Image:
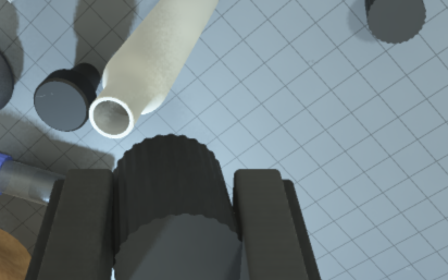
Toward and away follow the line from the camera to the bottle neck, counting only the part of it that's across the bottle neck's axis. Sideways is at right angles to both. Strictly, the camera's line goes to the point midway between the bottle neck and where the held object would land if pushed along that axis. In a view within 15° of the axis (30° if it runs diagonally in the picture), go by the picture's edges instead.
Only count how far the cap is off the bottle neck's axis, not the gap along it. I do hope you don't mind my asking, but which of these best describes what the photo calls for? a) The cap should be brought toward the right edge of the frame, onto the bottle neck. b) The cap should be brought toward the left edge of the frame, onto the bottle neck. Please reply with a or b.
b
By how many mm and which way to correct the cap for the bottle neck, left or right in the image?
16.4 mm left
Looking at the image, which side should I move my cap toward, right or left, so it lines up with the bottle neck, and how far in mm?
Left, 16.4 mm
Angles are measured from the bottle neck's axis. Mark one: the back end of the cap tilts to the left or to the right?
right
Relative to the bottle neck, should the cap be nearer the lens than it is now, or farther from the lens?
Farther
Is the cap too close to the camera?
Yes.
